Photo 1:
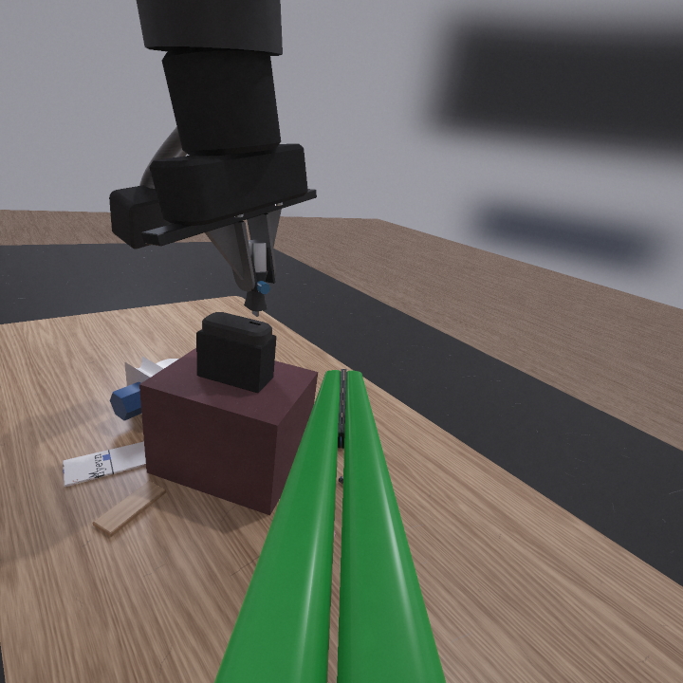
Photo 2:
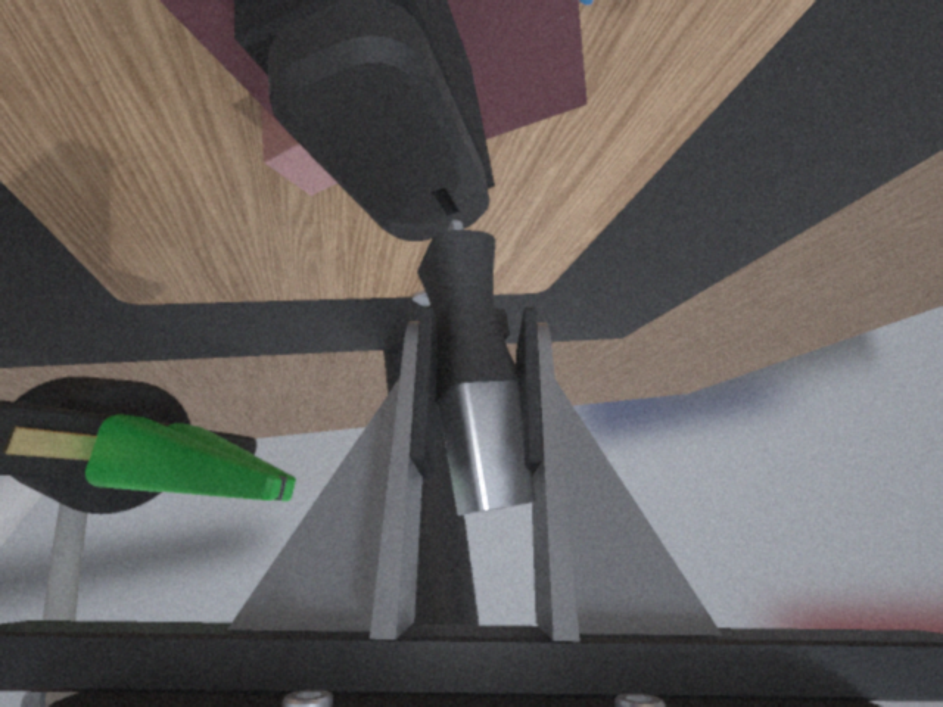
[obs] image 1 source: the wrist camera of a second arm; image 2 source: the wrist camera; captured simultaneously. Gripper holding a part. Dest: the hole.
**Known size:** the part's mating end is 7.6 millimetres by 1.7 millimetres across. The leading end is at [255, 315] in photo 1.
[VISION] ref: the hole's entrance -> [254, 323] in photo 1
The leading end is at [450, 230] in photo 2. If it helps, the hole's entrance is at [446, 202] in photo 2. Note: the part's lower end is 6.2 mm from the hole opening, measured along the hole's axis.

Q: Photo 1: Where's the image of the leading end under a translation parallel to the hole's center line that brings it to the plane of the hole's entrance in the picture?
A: [255, 323]
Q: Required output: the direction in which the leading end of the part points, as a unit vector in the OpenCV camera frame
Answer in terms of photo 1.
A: [-0.09, 0.91, 0.40]
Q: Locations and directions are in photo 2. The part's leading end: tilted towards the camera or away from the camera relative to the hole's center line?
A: away
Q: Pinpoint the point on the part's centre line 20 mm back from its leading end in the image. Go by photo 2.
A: [466, 328]
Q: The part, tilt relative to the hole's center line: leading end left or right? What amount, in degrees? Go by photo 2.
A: 0°
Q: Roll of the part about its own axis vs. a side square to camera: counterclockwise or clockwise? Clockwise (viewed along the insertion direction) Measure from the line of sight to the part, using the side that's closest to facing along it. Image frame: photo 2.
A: clockwise
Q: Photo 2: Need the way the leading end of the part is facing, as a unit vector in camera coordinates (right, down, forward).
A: [-0.16, -0.93, 0.33]
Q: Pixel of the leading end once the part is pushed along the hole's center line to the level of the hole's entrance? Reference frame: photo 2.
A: [446, 202]
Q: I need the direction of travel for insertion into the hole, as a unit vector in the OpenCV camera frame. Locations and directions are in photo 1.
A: [-0.13, 0.90, 0.41]
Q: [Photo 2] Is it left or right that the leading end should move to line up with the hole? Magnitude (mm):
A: 0 mm
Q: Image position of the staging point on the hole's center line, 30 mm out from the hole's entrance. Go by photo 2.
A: [470, 351]
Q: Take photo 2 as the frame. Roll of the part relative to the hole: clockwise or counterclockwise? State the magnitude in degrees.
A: 37° clockwise
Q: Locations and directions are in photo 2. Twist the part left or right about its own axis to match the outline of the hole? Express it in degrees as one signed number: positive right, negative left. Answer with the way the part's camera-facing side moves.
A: -37
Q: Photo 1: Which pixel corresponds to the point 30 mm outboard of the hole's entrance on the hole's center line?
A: [257, 281]
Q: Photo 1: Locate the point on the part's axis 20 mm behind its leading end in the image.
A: [255, 286]
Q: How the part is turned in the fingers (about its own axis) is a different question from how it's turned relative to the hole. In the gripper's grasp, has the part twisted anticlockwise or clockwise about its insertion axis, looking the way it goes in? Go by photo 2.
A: Clockwise
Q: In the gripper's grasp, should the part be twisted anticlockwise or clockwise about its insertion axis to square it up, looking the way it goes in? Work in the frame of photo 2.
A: Anticlockwise
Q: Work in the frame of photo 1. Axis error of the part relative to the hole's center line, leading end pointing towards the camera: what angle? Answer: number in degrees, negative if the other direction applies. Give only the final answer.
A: 2
